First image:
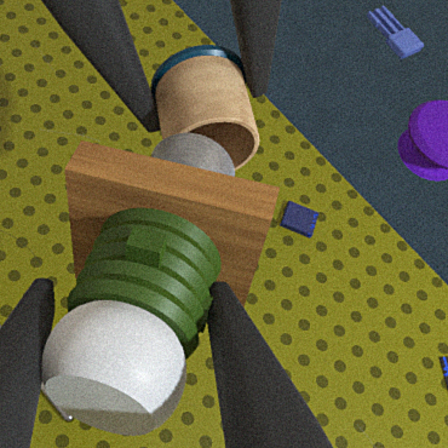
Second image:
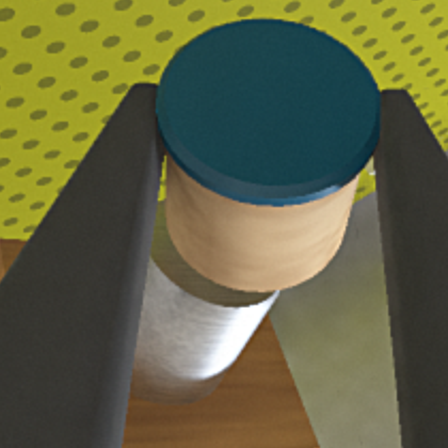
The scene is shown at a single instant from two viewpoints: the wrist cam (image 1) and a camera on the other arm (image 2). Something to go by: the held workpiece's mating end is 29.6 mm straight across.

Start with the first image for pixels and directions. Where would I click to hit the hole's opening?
(212, 151)

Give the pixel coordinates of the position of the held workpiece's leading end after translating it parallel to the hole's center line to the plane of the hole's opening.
(189, 149)

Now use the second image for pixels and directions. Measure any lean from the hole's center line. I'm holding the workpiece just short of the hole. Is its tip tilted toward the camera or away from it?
Away from the camera.

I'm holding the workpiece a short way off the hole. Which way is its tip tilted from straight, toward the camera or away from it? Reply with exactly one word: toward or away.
away

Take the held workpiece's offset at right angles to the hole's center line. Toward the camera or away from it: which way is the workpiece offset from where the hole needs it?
Toward

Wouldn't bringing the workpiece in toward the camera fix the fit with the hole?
No

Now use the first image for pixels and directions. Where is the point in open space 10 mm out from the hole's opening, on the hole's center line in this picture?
(217, 173)

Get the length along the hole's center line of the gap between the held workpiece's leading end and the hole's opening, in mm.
7

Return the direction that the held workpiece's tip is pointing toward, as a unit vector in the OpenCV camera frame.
[0.33, -0.75, 0.57]

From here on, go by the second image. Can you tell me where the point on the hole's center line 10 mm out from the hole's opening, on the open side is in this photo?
(252, 239)

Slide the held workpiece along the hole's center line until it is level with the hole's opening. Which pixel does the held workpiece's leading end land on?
(215, 228)

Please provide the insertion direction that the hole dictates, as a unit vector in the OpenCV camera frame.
[0.10, -0.61, -0.78]

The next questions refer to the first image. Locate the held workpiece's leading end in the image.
(193, 166)

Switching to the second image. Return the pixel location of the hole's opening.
(256, 211)

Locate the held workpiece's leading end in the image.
(213, 248)

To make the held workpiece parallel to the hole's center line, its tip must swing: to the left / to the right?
Left

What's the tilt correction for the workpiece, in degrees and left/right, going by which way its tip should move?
20° left

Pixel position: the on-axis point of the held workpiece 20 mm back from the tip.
(173, 316)

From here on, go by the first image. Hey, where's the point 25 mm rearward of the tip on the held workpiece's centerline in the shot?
(173, 216)

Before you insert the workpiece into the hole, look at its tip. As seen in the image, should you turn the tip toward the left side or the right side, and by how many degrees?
The left side, 21 degrees

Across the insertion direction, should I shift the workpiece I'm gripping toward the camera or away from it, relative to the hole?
I should shift it away from the camera.

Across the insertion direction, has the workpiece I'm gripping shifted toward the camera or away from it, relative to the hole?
It has shifted toward the camera.
